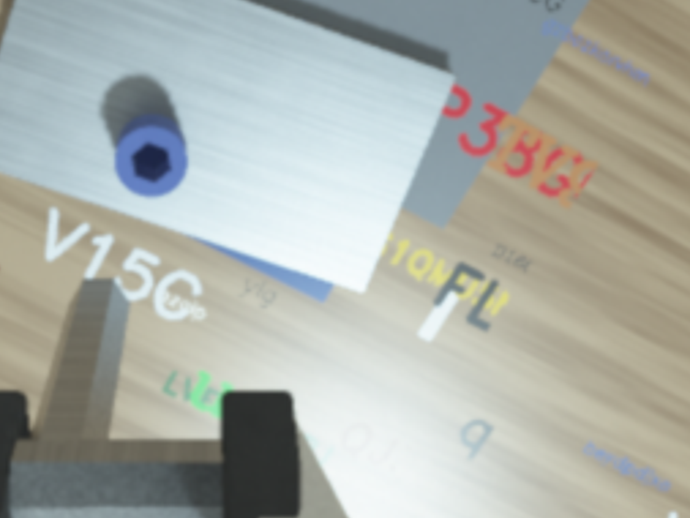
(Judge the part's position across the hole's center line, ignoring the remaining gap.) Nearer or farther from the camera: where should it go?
farther
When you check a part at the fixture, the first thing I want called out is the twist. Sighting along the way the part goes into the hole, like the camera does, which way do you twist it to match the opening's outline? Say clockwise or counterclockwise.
clockwise
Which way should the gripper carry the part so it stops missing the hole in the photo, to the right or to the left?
It should carry it to the right.
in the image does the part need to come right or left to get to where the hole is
right
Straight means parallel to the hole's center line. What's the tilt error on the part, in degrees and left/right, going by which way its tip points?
2.3° right
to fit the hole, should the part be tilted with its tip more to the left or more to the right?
left
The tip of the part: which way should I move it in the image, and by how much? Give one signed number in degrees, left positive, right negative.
2.3°
